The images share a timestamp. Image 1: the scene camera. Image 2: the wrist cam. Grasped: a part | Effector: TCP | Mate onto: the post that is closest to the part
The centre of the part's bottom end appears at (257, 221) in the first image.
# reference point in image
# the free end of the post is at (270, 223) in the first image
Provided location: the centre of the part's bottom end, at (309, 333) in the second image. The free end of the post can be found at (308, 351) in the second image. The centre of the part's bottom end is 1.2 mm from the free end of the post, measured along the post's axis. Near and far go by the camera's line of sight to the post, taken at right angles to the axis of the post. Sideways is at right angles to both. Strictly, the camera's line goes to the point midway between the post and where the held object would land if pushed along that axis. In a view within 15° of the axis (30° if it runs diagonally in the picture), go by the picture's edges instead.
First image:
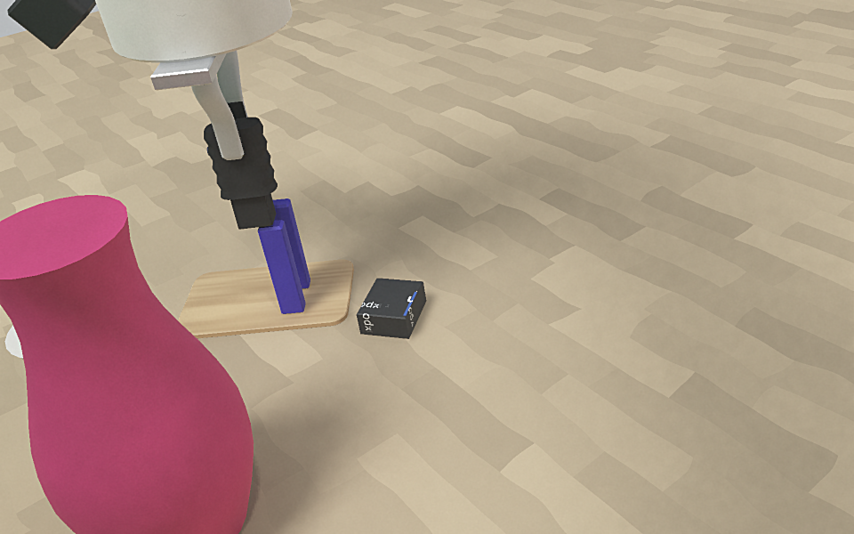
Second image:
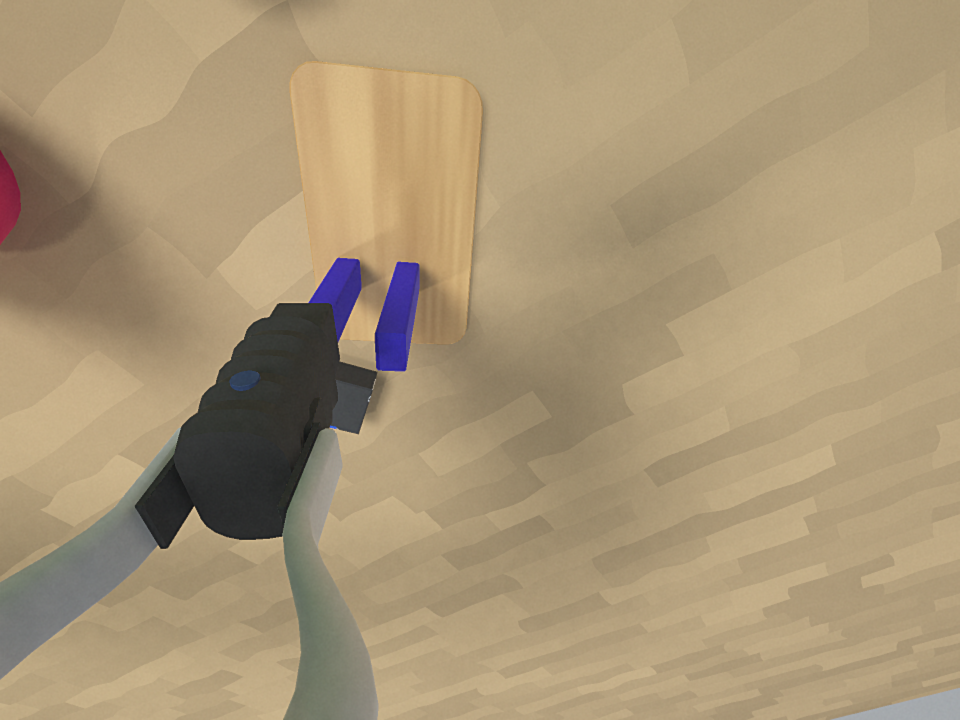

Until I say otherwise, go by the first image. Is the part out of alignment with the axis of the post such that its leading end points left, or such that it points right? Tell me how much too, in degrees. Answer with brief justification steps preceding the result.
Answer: Leading end at (257, 221)
30 mm back along its center line: (242, 166)
If it were straight, that would be at (242, 168)
The difference has a component of 1.0 px right
At about 2.15 px/mm, that's 1.0 / 2.15 = 0.5 mm
Its tail end leans asin(0.5 / 30) = 1° that way, so its leading end points left
Final answer: 1 degree left

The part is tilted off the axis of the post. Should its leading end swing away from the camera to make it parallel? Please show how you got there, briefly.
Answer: If it were straight, the part would be seen about 61° from end-on
It's seen about 65° from end-on
Its tail end leans 65 - 61 = 4° away from the camera, so its leading end points toward the camera
Final answer: yes

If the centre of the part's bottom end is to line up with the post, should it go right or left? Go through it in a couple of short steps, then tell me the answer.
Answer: Leading end at (257, 221), post at (270, 223)
Gap along the axis ≈ 1.2 mm
Pushed straight on, it lands at (258, 223)
Its miss has a component of 11.6 px left
Scale that way ≈ 2.05 px/mm
Offset = 11.6 / 2.05 = 5.7 mm
Final answer: right

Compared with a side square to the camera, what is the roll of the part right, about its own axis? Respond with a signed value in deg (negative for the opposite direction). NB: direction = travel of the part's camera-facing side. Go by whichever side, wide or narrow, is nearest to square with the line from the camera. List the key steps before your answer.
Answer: Across its leading end, its midline runs from (240, 223) to (274, 219)
Square to the camera, that would run from (240, 225) to (274, 217)
So it's rolled about 16° left
Final answer: -16

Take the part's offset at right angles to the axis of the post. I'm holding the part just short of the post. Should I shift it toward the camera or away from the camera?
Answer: I should shift it toward the camera.

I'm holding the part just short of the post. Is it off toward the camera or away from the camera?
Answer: It's off away from the camera.
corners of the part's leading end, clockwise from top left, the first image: (243, 217), (276, 213), (272, 225), (238, 229)
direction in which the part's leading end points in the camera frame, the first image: [0.11, 0.85, 0.51]
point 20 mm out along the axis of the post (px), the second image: (283, 397)
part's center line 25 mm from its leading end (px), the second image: (284, 392)
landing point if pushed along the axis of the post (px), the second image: (311, 330)
